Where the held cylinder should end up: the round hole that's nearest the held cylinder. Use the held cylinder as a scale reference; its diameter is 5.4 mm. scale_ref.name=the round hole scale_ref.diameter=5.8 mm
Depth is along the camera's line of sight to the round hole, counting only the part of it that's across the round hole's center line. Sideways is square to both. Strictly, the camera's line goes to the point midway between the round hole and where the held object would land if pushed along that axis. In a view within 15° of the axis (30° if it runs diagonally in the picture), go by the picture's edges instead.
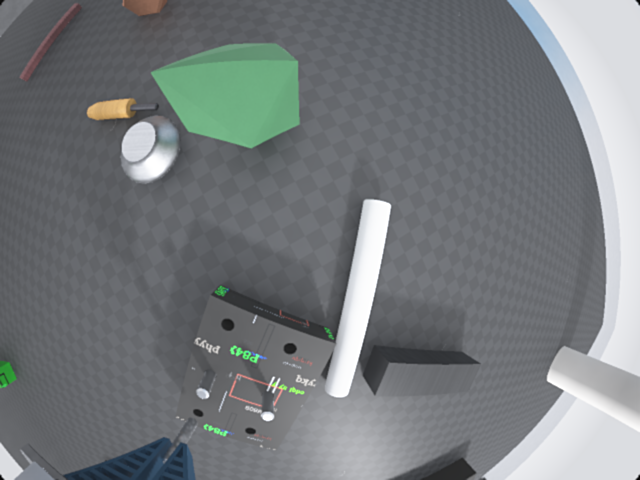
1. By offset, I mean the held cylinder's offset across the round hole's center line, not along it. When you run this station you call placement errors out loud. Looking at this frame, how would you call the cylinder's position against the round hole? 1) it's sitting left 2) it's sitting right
1
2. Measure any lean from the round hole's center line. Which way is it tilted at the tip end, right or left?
right
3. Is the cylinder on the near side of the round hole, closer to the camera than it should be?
Yes
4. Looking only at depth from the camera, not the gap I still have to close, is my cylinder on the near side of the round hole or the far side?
It's on the near side.
